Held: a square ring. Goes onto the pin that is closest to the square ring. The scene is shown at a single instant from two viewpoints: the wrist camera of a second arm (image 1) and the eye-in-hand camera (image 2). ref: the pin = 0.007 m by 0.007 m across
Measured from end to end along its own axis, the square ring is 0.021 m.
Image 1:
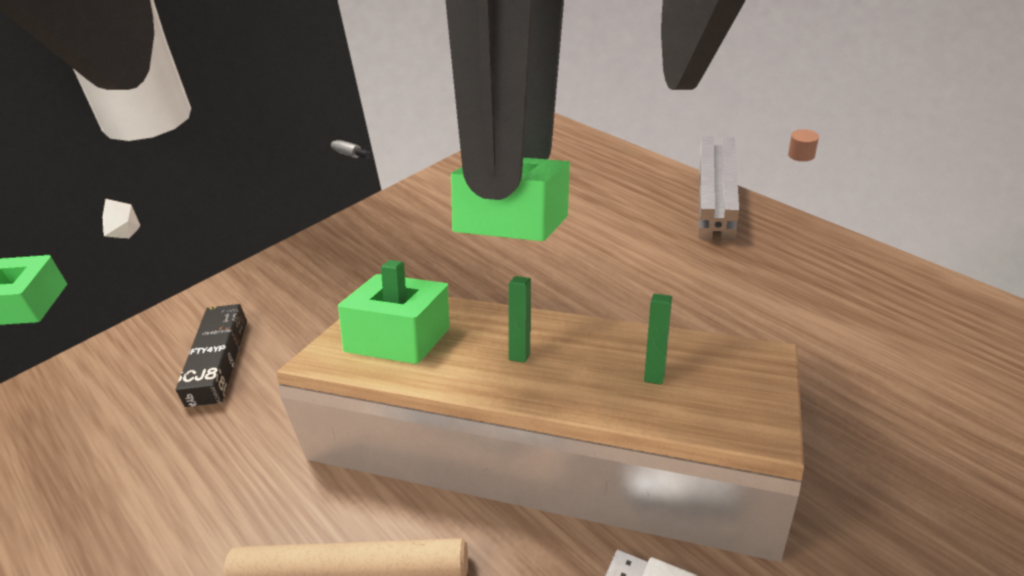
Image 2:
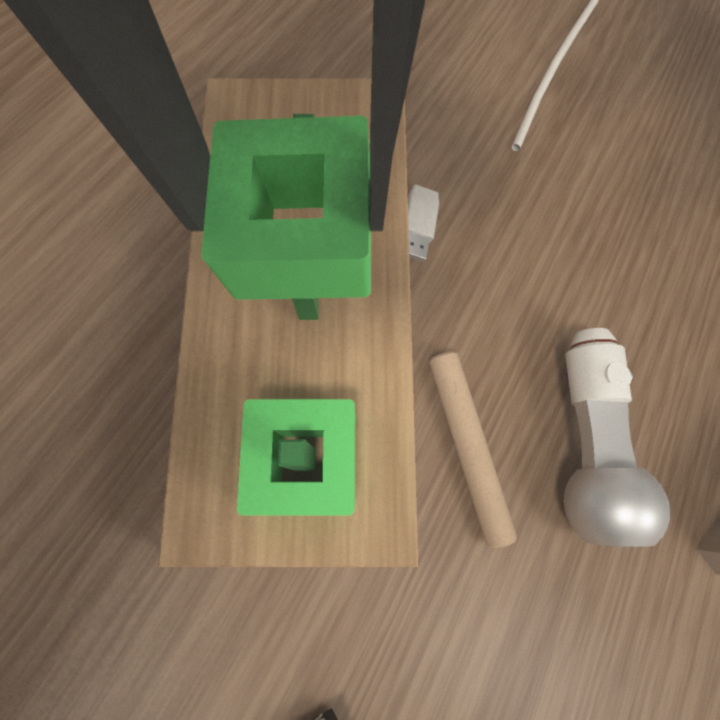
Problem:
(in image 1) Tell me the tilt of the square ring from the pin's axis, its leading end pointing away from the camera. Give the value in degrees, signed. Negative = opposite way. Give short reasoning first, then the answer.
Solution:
Leading end at [512, 223]
10 mm back along its center line: [512, 196]
If it were straight, that would be at [512, 197]
The difference has a component of 0.4 px farther from the camera
At about 0.83 px/mm, that's 0.4 / 0.83 = 0.5 mm
Its back end leans asin(0.5 / 10) = 3° that way, so its leading end points closer to the camera
=> -3
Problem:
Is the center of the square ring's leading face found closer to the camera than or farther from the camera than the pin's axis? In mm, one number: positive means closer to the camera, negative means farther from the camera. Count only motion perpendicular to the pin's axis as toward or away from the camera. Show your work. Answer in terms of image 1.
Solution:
Image 1: leading end at [512, 223], pin at [519, 279]
Image 2: leading end at [303, 235], pin at [297, 270]
Let g be the gap along the axis, d the offset away from image 1's camera, and s the offset to the right in image 1
s ≈ -2.9 mm
In image 1 it looks 20.4 mm out along the axis: 0.92 g + 0.4 d = 20.4
In image 2 it looks 3.7 mm across the axis (right is positive): -1.0 d - 0.02 s = 3.7
Solving: g = 23.8 mm, d = -3.6 mm
=> 3.6
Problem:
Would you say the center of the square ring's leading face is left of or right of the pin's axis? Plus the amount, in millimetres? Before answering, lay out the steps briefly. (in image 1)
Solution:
Leading end at [512, 223], pin at [519, 279]
Gap along the axis ≈ 23.8 mm
Pushed straight on, it lands at [512, 283]
Its miss has a component of 7.7 px left
Scale that way ≈ 2.64 px/mm
Offset = 7.7 / 2.64 = 2.9 mm
=> left, 2.9 mm
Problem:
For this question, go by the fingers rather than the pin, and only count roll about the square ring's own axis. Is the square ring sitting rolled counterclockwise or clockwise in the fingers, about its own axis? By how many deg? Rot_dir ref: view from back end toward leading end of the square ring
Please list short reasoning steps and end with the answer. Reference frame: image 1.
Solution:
Across its leading end, its midline runs from [468, 219] to [557, 228]
Square in the fingers, that would run from [468, 219] to [557, 228]
So it's rolled about 0°
=> 0 degrees
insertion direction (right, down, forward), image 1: [0.00, 0.91, 0.41]
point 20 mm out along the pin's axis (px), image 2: [288, 237]
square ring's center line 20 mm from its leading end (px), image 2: [287, 188]
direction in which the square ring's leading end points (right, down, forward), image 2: [0.05, 0.25, 0.97]
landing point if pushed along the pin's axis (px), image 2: [312, 275]
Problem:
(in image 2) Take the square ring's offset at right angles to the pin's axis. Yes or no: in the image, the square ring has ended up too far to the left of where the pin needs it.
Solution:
No
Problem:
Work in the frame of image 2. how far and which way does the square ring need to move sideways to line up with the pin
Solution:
3.8 mm left
